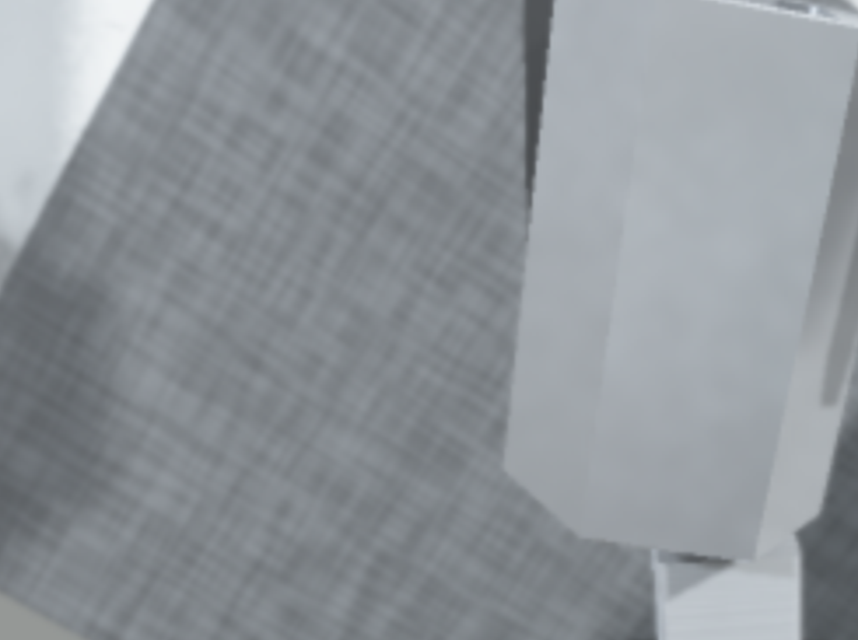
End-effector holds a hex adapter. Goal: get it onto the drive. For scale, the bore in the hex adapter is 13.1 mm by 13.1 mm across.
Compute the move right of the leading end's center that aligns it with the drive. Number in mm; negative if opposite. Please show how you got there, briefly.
Leading end at (663, 495), drive at (723, 531)
Gap along the axis ≈ 4.7 mm
Pushed straight on, it lands at (665, 543)
Its miss has a component of 58.0 px left
Scale that way ≈ 11.03 px/mm
Offset = 58.0 / 11.03 = 5.3 mm
Final answer: 5.3
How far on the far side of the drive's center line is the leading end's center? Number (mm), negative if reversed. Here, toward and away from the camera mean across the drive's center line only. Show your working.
Leading end at (663, 495), drive at (723, 531)
Gap along the axis ≈ 4.7 mm
Pushed straight on, it lands at (665, 543)
Its miss has a component of 9.8 px towards the camera
Scale that way ≈ 4.48 px/mm
Offset = 9.8 / 4.48 = 2.2 mm
Final answer: -2.2
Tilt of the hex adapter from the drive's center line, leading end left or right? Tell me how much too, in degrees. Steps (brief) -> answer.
Leading end at (663, 495)
30 mm back along its center line: (722, 143)
If it were straight, that would be at (645, 138)
The difference has a component of 76.6 px right
At about 12.78 px/mm, that's 76.6 / 12.78 = 6.0 mm
Its back end leans asin(6.0 / 30) = 12° that way, so its leading end points left
Final answer: 12° left
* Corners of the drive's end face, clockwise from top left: (650, 508), (782, 500), (802, 555), (657, 565)
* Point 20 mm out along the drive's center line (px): (717, 314)
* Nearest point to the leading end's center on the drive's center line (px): (721, 483)
